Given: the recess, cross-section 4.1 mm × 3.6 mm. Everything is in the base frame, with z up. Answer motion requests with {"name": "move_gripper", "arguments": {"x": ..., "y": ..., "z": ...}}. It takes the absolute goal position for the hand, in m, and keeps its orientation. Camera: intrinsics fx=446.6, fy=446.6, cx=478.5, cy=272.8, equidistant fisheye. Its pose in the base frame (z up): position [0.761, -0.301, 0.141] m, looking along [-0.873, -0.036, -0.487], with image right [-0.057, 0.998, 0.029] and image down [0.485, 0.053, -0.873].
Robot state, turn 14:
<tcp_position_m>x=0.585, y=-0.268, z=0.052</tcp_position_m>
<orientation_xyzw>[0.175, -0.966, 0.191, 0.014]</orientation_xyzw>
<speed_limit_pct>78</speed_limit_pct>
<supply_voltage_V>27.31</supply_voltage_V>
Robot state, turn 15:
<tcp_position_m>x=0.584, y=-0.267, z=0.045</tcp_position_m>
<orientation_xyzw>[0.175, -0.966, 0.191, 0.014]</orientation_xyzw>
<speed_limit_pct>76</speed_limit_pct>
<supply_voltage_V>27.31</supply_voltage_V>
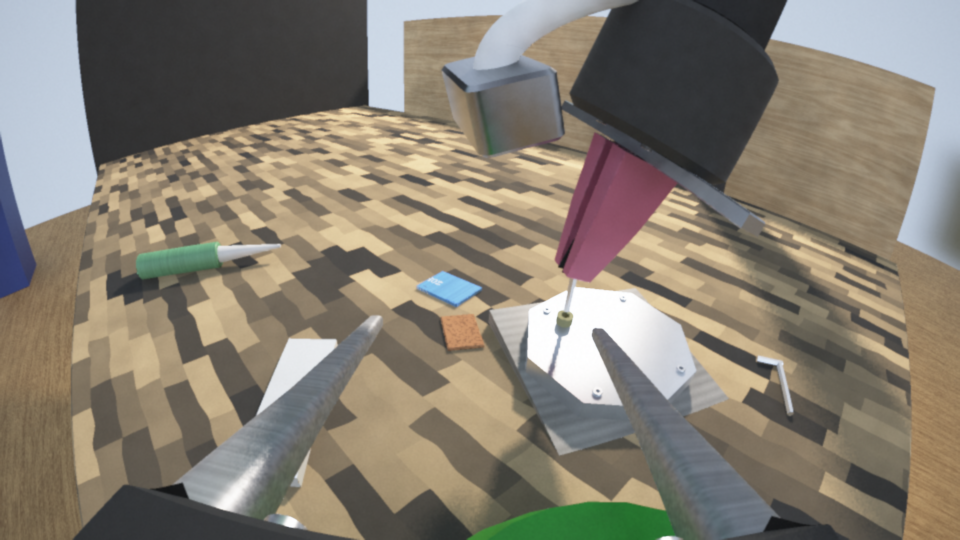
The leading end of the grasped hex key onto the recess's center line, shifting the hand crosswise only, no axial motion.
{"name": "move_gripper", "arguments": {"x": 0.584, "y": -0.267, "z": 0.045}}

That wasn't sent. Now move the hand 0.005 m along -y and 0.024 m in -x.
{"name": "move_gripper", "arguments": {"x": 0.560, "y": -0.272, "z": 0.045}}
